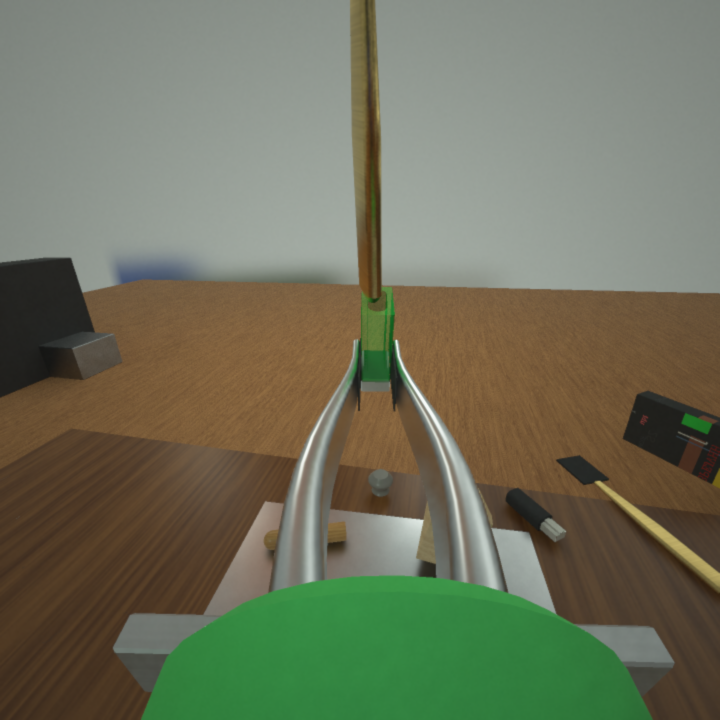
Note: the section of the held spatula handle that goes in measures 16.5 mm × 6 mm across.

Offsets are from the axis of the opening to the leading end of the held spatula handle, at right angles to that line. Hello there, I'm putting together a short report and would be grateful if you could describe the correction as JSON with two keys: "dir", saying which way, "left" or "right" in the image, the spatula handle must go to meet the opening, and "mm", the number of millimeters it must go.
{"dir": "right", "mm": 3.1}

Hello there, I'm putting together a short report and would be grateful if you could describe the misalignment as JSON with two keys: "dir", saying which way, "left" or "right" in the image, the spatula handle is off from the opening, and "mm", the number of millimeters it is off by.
{"dir": "left", "mm": 3.1}

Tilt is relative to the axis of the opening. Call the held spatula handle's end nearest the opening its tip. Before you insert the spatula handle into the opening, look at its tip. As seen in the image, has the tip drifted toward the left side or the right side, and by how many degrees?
The right side, 2 degrees

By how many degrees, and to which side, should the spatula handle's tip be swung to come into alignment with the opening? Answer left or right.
2 degrees, left

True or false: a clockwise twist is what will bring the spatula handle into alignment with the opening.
True

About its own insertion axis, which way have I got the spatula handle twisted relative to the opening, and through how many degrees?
Counterclockwise, through 20 degrees.
